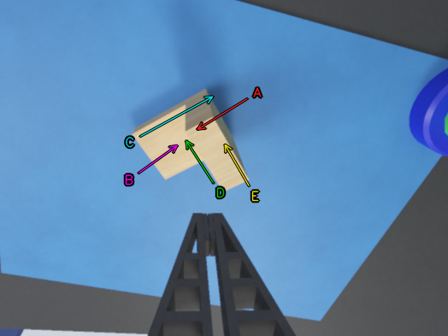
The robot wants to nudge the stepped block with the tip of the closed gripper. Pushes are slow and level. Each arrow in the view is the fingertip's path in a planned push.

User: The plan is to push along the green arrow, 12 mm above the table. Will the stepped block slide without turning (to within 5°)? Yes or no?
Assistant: No
